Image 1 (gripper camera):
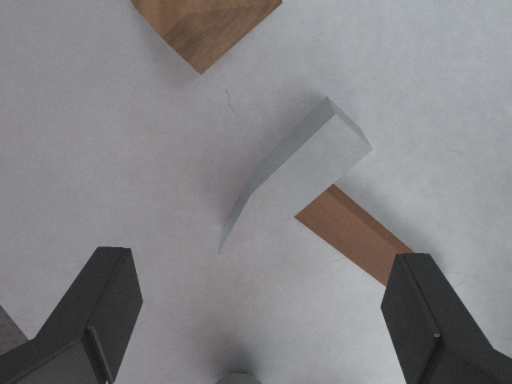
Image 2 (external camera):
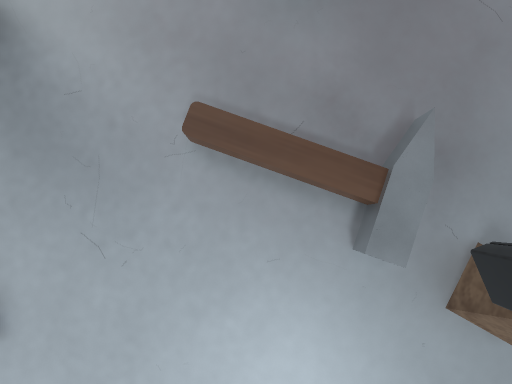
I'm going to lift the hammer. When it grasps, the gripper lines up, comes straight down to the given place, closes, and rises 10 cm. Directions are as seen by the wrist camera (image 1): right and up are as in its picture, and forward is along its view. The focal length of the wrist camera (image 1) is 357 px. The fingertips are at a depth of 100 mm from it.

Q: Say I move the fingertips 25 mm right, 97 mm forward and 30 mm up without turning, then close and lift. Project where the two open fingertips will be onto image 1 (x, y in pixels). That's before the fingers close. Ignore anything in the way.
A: (240, 180) and (367, 182)

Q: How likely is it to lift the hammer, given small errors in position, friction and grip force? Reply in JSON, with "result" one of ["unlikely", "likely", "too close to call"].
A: {"result": "likely"}

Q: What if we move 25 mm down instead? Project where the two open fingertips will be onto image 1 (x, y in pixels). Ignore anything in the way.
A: (136, 365) and (386, 371)

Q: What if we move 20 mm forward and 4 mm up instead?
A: (157, 250) and (365, 254)

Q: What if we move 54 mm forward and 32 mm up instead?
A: (179, 171) and (340, 174)
